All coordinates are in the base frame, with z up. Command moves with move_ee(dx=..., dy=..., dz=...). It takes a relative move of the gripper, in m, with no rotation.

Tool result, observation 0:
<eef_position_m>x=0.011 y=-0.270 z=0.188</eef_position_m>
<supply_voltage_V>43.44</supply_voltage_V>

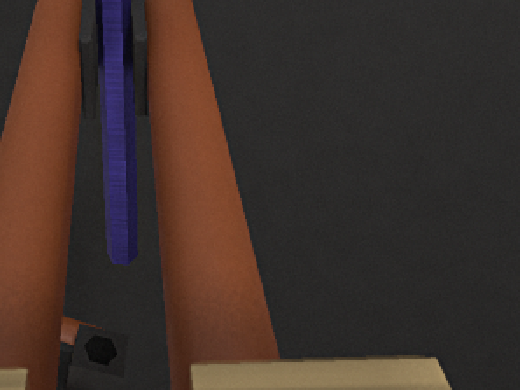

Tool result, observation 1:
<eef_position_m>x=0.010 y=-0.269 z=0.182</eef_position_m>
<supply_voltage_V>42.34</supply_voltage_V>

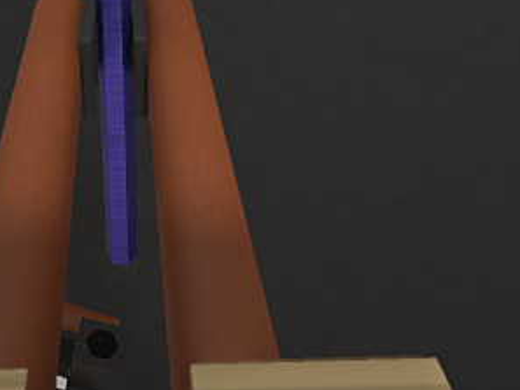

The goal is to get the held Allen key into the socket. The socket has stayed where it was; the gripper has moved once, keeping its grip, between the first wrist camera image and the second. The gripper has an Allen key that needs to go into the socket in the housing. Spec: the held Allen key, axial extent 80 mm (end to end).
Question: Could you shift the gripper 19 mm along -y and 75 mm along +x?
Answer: move_ee(dx=0.075, dy=-0.019, dz=0.000)
